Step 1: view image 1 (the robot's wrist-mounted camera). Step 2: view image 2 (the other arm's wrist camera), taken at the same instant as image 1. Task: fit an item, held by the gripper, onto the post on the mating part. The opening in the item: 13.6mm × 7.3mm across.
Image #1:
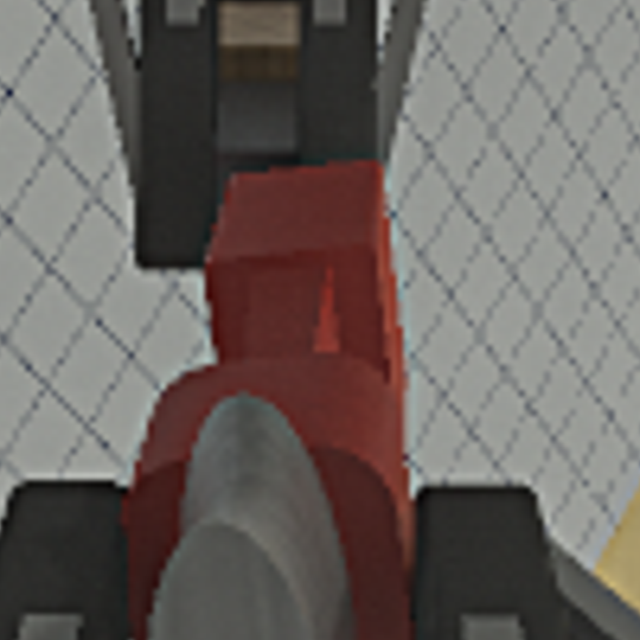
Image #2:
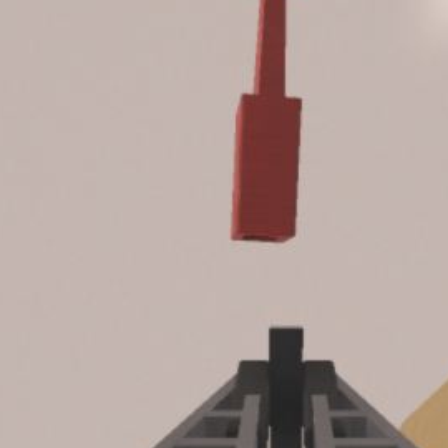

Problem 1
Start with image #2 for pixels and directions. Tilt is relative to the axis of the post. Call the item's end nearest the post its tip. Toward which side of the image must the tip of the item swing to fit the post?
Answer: Right

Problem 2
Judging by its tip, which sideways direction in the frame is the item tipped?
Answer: Left

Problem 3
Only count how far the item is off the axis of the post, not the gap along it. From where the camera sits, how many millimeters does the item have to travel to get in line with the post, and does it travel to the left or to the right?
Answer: 4.7 mm, to the right

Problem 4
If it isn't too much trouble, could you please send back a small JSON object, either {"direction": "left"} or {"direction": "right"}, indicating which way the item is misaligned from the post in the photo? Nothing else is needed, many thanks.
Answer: {"direction": "left"}

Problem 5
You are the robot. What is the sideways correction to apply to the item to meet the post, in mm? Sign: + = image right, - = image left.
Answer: +4.7 mm
